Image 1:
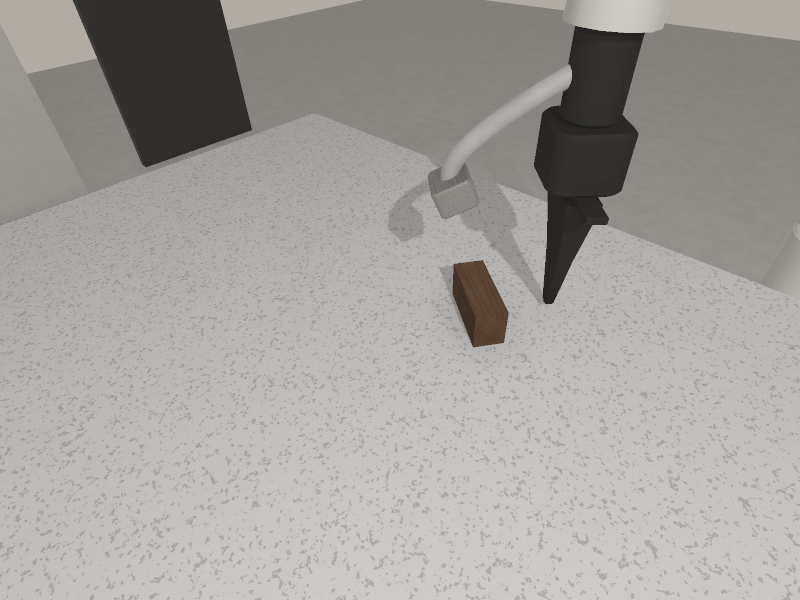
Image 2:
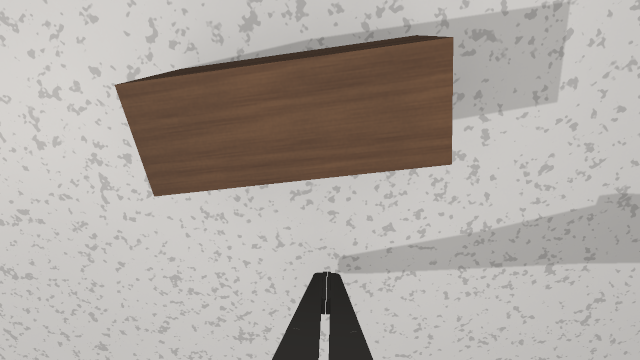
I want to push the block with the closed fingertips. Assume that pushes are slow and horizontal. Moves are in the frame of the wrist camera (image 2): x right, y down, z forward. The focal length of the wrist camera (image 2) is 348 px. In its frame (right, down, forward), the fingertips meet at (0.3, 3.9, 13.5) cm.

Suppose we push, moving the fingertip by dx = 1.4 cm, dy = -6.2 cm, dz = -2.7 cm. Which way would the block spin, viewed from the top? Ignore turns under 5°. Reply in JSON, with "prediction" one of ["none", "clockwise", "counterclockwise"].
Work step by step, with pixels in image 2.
The push goes from (326, 279) to (372, 106).
In image 2, it goes mostly up.
The center of mass is at (295, 109). Projected to the push's height, it's at (299, 101).
The push's line passes right of the center of mass.
Pushing up, right of the center of mass, turns it counterclockwise.
Answer: {"prediction": "counterclockwise"}

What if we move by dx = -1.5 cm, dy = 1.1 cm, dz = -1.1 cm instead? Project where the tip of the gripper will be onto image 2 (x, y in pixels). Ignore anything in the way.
(285, 319)

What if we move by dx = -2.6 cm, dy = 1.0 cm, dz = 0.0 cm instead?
(258, 305)
